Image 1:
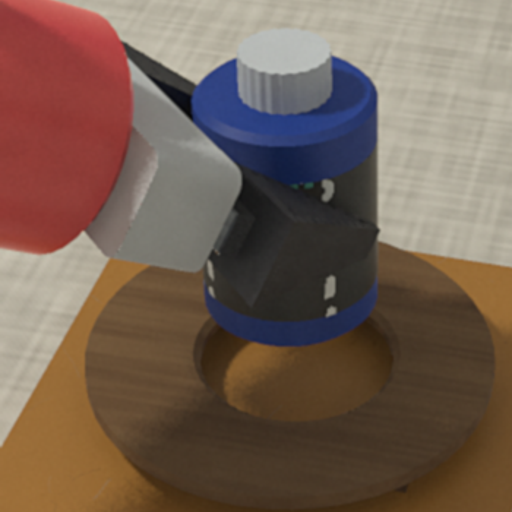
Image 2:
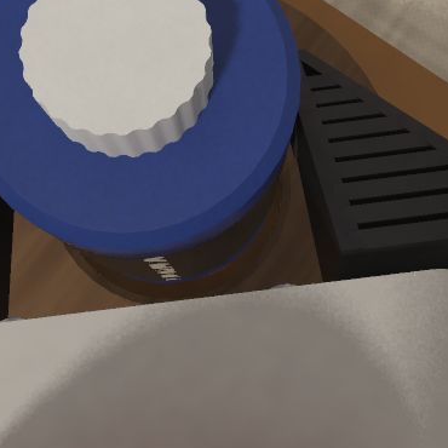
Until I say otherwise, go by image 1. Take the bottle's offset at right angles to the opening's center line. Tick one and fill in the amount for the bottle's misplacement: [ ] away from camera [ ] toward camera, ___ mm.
Toward camera, 0.6 mm
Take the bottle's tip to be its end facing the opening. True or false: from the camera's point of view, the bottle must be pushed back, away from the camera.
True
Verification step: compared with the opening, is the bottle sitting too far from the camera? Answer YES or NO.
NO
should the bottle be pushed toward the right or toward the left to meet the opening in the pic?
toward the right
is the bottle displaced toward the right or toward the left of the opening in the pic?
toward the left
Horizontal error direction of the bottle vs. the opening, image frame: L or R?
L
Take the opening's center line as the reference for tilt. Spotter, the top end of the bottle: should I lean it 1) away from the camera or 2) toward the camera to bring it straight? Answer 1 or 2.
2
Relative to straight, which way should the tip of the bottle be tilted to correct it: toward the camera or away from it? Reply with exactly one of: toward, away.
away
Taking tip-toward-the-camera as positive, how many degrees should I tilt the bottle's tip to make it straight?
-2 degrees
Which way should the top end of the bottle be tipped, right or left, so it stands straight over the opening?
It should be tipped right.
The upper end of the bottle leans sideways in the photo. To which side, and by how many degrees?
Left, 2°
